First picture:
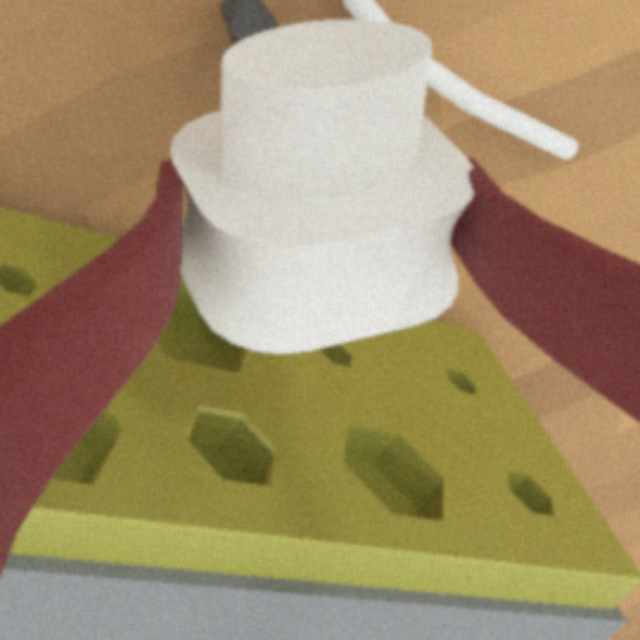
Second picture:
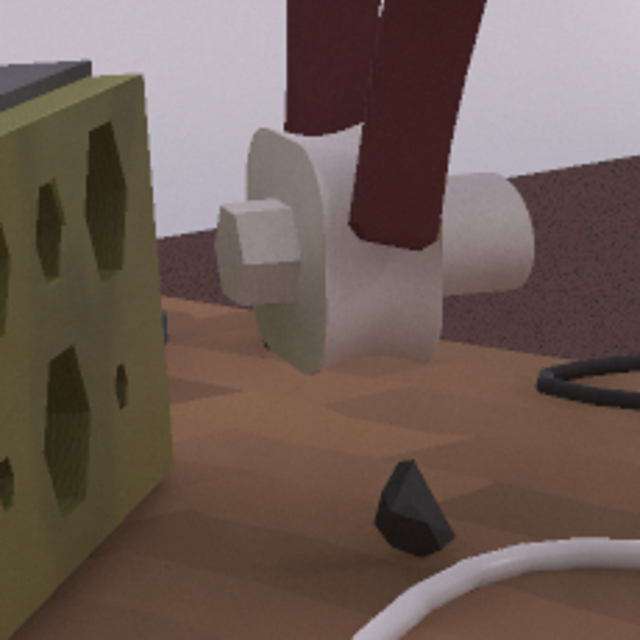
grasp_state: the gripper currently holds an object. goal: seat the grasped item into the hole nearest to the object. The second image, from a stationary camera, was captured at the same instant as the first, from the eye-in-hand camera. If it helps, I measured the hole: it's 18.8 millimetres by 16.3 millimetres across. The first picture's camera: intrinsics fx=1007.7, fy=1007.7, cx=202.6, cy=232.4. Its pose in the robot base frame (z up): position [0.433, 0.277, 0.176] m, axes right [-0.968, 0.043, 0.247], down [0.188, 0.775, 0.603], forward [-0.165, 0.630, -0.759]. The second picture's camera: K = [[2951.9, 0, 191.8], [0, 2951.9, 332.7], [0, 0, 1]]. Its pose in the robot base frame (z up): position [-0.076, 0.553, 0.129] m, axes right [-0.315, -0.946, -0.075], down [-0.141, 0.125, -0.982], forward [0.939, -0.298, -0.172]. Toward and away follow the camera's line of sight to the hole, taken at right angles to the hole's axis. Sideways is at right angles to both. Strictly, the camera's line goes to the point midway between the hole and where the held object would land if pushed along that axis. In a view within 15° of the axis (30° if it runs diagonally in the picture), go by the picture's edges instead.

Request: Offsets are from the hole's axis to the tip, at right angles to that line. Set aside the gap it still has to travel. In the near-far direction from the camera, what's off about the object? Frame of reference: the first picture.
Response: It's too far from the camera.
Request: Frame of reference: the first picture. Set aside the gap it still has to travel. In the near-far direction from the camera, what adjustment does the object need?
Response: Move it nearer the camera.
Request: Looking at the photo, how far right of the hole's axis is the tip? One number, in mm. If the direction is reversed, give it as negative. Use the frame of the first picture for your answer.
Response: -3.1
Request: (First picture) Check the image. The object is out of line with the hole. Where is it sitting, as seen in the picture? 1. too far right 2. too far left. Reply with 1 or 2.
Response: 2
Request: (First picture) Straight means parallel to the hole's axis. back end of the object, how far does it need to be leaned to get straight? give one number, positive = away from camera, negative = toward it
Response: +18°
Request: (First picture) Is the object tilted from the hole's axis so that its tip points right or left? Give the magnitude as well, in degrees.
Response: 22° right
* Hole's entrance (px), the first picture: (233, 444)
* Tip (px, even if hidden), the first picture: (309, 306)
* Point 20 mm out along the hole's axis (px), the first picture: (287, 368)
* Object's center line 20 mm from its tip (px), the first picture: (316, 212)
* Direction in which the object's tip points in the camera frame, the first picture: [0.01, 0.80, 0.60]
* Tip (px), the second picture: (228, 254)
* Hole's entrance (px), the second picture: (51, 233)
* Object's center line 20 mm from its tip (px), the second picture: (341, 244)
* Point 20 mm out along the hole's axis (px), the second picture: (165, 228)
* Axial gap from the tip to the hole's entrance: 30.5 mm
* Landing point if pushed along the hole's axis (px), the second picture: (53, 262)
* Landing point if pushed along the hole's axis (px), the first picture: (226, 425)
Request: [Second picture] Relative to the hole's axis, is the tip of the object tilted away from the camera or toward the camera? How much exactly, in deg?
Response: 28° toward
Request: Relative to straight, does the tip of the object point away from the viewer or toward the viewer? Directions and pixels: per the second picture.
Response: toward
